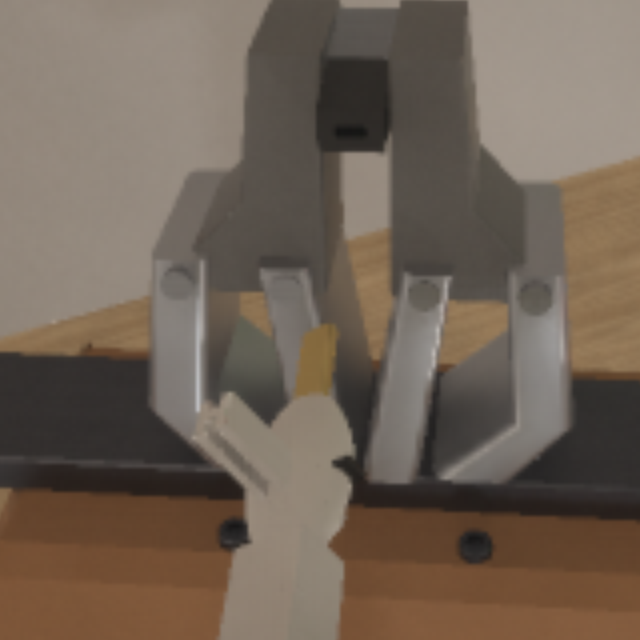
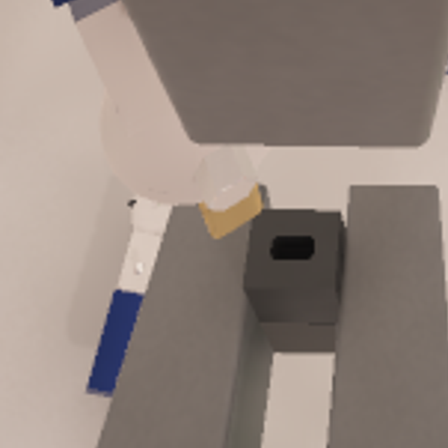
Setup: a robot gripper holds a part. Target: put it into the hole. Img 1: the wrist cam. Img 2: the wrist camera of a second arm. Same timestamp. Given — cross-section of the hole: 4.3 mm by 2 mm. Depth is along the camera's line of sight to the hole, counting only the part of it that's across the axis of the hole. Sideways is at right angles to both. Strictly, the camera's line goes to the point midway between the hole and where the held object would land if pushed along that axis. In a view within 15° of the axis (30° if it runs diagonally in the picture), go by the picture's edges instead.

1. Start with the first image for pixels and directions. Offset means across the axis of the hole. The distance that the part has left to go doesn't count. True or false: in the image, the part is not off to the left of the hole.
True
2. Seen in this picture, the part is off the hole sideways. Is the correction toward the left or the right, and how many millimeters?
Toward the left, 1 mm
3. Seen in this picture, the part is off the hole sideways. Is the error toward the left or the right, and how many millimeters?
Toward the right, 1 mm
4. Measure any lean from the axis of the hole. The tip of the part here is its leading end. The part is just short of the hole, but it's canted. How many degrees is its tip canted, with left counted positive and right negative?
+2°
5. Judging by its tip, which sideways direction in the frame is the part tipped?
Left
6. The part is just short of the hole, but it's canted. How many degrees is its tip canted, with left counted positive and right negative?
+2°
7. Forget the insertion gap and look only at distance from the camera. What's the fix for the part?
Move it toward the camera.
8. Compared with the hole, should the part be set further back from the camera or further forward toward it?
Further forward
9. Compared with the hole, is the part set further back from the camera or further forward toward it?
Further back
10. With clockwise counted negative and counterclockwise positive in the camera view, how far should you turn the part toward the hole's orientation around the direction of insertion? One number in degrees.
-32°
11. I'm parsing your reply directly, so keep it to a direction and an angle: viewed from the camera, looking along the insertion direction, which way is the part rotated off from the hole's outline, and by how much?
counterclockwise 32°
